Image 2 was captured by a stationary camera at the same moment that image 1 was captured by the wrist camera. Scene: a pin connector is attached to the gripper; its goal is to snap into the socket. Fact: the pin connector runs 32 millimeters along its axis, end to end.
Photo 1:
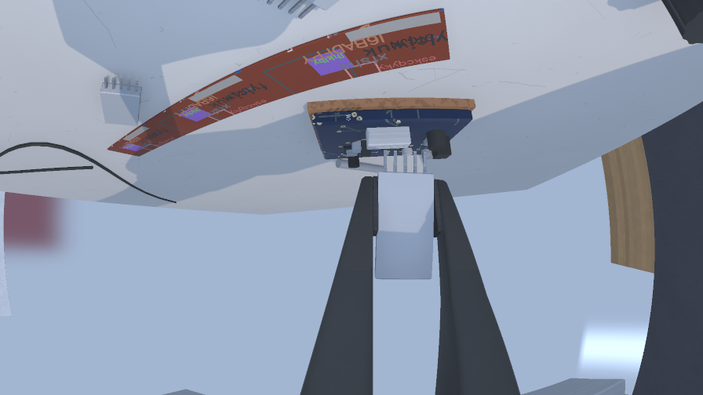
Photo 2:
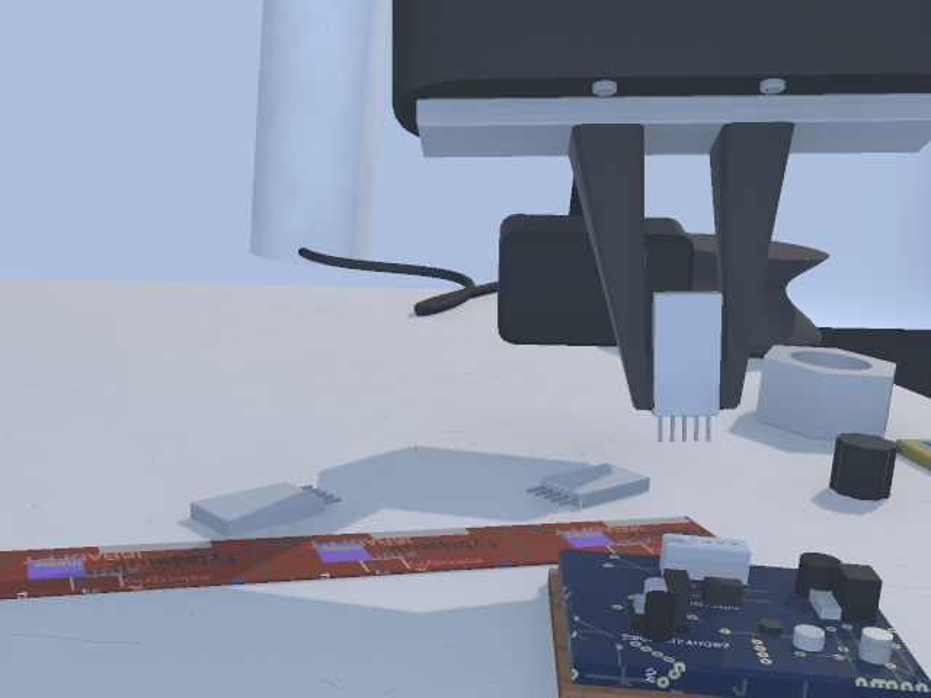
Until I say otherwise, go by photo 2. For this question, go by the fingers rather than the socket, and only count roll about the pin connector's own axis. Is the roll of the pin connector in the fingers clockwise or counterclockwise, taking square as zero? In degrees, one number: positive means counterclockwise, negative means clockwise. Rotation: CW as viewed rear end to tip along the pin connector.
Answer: 2

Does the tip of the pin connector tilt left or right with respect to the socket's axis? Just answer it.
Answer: right

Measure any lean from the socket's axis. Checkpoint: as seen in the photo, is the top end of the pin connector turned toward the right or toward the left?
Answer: left

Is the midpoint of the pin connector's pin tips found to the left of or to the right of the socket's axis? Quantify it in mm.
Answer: left, 6.9 mm

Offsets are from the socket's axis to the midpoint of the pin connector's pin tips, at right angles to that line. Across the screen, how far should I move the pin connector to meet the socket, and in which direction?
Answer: 6.9 mm to the right

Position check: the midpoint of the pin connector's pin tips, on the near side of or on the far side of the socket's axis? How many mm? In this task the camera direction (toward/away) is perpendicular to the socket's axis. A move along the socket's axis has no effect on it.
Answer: far side, 30.4 mm

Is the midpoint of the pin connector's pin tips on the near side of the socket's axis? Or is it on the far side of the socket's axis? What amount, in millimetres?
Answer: far side, 30.4 mm
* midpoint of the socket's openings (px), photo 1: x=388, y=146
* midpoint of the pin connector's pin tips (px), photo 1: x=405, y=151
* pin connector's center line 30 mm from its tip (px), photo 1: x=403, y=271
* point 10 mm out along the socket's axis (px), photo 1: x=391, y=173
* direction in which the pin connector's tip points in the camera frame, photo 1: [0.04, -0.99, 0.12]
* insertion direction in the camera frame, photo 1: [-0.06, -0.99, 0.11]
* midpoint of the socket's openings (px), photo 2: x=707, y=541
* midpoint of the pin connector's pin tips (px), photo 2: x=684, y=441
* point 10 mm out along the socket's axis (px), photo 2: x=713, y=491
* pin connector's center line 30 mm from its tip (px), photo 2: x=687, y=301
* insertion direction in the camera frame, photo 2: [-0.09, 0.97, 0.21]
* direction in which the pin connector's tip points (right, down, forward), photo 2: [0.01, 0.98, 0.20]
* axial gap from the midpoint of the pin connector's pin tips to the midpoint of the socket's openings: 10.6 mm
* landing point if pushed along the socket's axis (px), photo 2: x=678, y=488
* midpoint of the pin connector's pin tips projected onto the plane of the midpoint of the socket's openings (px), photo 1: x=400, y=113
